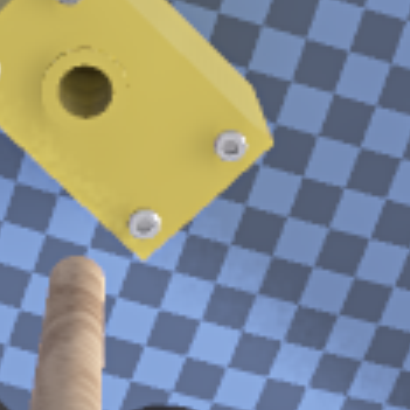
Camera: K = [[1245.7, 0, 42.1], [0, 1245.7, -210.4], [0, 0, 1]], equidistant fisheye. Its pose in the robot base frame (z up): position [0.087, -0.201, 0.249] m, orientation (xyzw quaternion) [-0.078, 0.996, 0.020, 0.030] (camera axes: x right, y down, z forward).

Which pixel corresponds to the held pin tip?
[77, 280]
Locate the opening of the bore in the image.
[85, 92]
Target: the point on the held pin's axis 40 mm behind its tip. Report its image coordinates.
[66, 398]
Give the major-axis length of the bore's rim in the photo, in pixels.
56 px
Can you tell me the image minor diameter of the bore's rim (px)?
53 px
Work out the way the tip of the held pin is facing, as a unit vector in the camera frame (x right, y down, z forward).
[0.06, 0.05, 1.00]
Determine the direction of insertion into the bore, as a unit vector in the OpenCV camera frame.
[0.06, -0.03, 1.00]
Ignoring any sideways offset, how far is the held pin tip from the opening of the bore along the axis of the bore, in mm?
44.5 mm
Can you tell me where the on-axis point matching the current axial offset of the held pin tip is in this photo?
[75, 178]
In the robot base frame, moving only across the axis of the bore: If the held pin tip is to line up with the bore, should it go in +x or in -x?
+x
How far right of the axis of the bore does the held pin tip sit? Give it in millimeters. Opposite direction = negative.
+1.7
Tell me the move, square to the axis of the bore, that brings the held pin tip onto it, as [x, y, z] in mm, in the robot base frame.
[2.8, -15.4, 0.0]
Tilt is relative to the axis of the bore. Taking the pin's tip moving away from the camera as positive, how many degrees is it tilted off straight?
5°
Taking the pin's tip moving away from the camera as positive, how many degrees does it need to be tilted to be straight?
-5°
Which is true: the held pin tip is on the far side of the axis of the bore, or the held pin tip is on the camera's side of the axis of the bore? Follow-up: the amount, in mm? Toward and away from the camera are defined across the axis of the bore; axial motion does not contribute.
Far side, 15.6 mm
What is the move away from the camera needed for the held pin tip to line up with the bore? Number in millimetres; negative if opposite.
-15.6
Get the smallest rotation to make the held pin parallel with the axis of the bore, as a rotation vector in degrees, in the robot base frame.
[-5, 0, 0]
